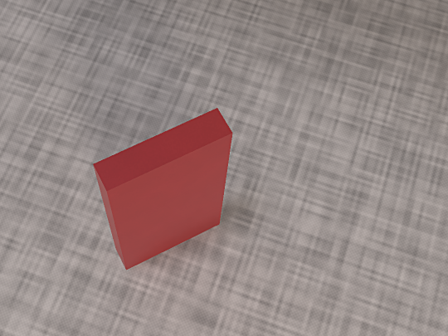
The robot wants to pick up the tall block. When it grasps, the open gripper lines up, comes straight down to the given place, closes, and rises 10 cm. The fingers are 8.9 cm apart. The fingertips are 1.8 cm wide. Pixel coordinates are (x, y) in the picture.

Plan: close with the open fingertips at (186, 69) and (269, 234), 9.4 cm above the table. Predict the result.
It's held firmly, and lifts cleanly.
